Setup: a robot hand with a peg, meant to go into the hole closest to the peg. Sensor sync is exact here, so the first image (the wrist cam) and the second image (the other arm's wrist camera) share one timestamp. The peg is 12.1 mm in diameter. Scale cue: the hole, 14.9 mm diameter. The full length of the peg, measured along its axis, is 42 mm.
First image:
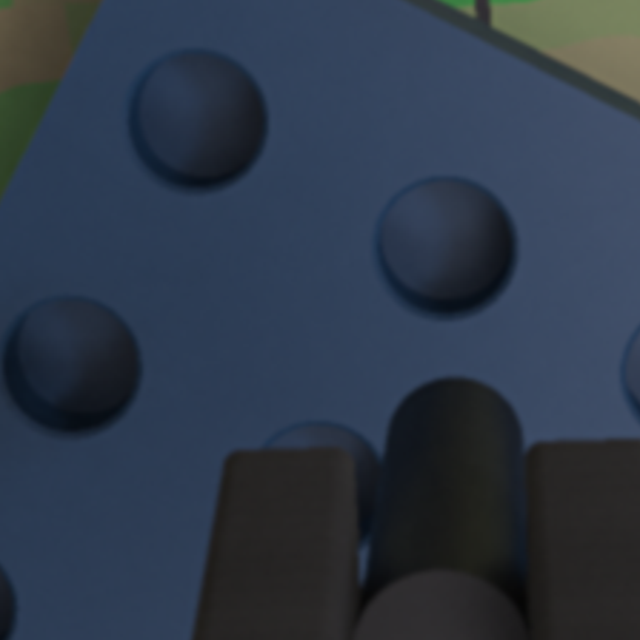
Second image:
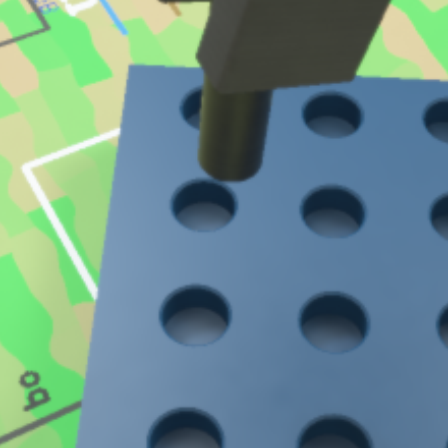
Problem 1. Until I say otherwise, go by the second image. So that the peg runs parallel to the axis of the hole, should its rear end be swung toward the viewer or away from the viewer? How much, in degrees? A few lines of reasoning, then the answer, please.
If it were straight, the peg would be seen about 40° from end-on
It's seen about 41° from end-on
Its rear end leans 41 - 40 = 1° away from the viewer, so its leading end points toward the viewer
=> toward, 1°
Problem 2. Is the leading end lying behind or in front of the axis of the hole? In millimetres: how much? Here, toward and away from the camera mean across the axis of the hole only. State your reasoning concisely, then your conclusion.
Leading end at [230, 157], hole at [195, 314]
Gap along the axis ≈ 47.7 mm
Pushed straight in, it lands at [226, 296]
Its miss has a component of 18.7 px away from the viewer
Scale that way ≈ 3.81 px/mm
Offset = 18.7 / 3.81 = 4.9 mm
=> behind, 4.9 mm
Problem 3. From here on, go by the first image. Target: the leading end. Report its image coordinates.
[454, 443]
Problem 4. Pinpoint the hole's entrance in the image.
[445, 248]
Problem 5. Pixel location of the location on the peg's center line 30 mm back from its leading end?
[446, 582]
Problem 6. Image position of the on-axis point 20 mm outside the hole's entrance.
[441, 285]
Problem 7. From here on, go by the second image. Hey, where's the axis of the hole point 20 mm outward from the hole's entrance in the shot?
[194, 263]
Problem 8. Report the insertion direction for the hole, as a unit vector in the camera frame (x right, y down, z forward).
[-0.04, 0.54, 0.84]
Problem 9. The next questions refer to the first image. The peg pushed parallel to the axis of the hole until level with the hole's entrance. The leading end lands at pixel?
[460, 323]
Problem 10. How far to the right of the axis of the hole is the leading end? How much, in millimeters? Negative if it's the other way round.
1.7
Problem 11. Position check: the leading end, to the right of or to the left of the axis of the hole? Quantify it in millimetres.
right, 1.7 mm
